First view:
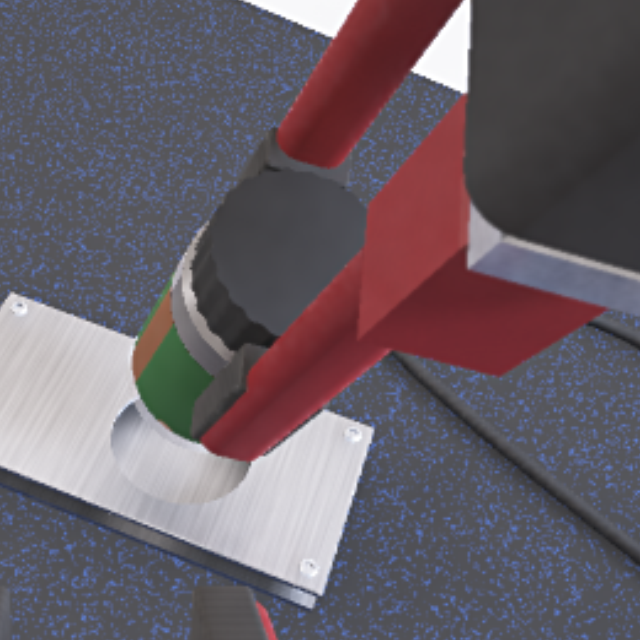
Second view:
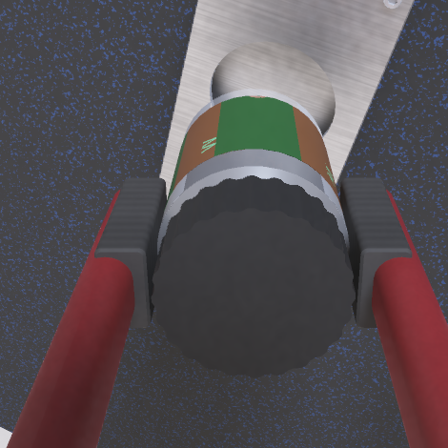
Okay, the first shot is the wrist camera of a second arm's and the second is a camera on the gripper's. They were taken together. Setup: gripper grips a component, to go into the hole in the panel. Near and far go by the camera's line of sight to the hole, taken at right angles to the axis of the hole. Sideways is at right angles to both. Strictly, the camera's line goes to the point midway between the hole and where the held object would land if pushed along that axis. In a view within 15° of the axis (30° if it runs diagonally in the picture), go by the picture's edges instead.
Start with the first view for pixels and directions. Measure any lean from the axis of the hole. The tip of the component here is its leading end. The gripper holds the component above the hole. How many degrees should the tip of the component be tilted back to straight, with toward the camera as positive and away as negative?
+13°
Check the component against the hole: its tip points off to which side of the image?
Left
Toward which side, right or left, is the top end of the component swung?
right
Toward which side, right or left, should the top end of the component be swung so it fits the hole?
left
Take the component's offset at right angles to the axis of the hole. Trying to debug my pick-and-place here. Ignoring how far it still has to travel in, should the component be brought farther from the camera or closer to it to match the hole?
Farther
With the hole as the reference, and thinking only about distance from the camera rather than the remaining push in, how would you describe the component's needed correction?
Further from the camera
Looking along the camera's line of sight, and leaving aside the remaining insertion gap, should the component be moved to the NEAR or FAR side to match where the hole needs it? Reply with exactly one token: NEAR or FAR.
FAR
